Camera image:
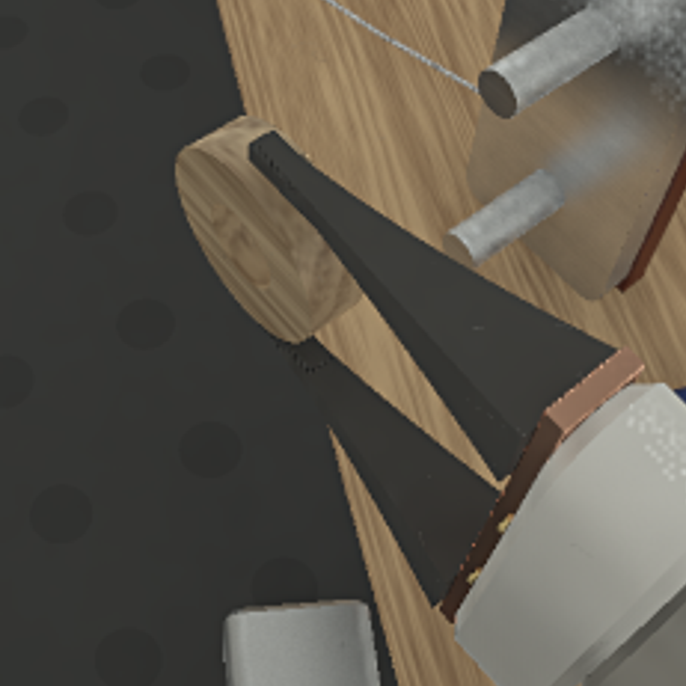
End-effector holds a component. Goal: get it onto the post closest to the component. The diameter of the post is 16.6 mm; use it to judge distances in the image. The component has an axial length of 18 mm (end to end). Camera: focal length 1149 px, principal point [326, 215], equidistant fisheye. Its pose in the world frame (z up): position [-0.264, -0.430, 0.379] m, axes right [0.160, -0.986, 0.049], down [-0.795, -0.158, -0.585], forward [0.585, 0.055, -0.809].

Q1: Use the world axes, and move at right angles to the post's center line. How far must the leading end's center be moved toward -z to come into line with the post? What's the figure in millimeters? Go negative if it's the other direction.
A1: 3.7
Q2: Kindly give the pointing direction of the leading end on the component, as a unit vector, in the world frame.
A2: [0.75, -0.66, 0.00]
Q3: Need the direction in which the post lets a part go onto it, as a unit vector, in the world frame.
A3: [0.75, -0.66, 0.00]
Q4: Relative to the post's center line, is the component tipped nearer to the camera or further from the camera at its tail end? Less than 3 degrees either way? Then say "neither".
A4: neither
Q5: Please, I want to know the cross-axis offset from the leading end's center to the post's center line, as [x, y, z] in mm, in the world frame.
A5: [-0.1, -0.1, -3.7]
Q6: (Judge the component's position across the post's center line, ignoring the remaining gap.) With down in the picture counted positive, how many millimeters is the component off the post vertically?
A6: -1.9 mm
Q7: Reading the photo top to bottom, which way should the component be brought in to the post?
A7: Toward the bottom
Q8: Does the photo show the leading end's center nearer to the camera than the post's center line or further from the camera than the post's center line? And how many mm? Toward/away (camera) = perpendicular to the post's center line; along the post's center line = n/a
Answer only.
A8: 3.2 mm nearer
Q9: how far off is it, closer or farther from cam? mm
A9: closer, 3.2 mm
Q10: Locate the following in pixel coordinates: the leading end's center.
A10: [293, 213]
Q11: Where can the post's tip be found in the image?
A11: [497, 94]
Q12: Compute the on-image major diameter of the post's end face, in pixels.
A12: 55
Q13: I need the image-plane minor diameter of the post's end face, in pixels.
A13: 31
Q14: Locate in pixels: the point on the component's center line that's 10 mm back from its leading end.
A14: [264, 232]
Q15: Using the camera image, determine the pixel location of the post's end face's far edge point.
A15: [484, 102]
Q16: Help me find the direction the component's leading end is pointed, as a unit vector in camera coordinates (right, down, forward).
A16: [0.77, -0.49, 0.40]
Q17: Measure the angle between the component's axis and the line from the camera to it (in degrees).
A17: 68
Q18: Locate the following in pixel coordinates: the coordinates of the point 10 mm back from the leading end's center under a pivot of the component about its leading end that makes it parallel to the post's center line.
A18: [264, 231]
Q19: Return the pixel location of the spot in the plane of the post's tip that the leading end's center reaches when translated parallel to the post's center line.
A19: [498, 85]
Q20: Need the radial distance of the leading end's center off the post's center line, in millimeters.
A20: 3.7
